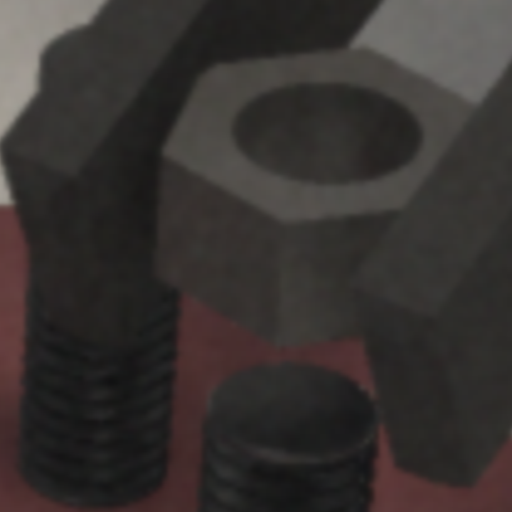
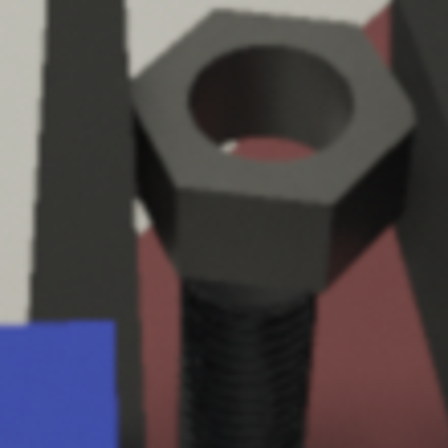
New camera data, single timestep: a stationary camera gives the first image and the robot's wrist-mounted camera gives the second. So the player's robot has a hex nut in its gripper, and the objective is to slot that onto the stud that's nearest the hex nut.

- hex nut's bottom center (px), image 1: (317, 261)
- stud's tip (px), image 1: (293, 406)
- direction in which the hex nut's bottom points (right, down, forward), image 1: [0.05, 0.76, 0.64]
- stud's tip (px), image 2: (251, 253)
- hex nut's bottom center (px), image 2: (266, 195)
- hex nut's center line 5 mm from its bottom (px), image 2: (269, 126)
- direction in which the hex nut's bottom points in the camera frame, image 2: [0.03, 0.71, 0.70]
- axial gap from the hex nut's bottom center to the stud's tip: 6.7 mm
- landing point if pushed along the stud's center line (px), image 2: (261, 278)
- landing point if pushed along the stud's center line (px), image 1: (306, 385)
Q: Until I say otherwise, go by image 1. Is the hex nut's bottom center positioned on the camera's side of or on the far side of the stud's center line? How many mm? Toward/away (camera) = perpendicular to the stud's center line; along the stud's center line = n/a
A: 1.8 mm to the far side
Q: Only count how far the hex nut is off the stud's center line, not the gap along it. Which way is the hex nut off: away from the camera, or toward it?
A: away
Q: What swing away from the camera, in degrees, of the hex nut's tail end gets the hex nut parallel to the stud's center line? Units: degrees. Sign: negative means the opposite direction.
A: 1
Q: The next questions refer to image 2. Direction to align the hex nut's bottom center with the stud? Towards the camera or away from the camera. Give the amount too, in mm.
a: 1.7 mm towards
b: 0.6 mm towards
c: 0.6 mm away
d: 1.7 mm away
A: d
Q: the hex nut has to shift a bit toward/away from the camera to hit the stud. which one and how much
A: away, 1.7 mm
